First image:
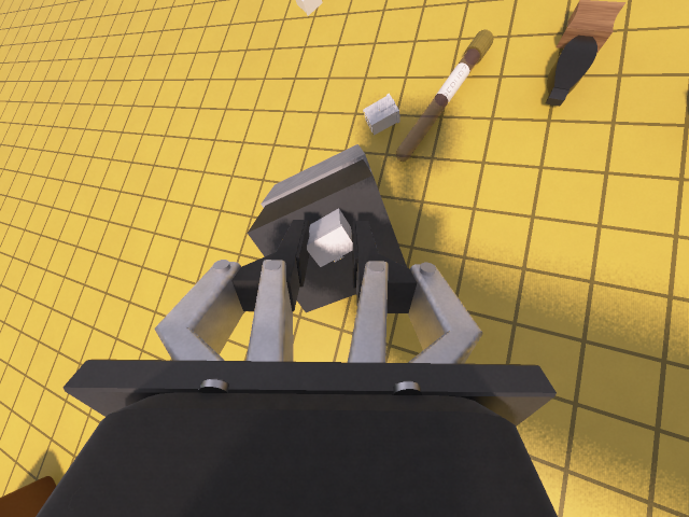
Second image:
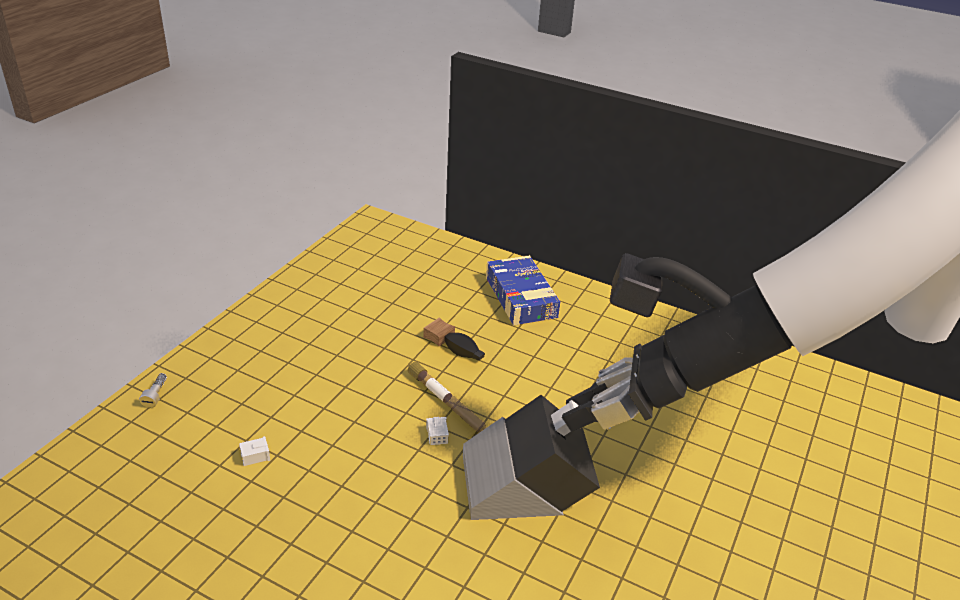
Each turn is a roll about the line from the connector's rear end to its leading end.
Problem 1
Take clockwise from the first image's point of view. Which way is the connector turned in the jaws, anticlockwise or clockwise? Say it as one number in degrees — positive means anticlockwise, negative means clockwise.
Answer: 31

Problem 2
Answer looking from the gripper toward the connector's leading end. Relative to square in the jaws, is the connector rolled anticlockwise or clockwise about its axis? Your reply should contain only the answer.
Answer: Anticlockwise
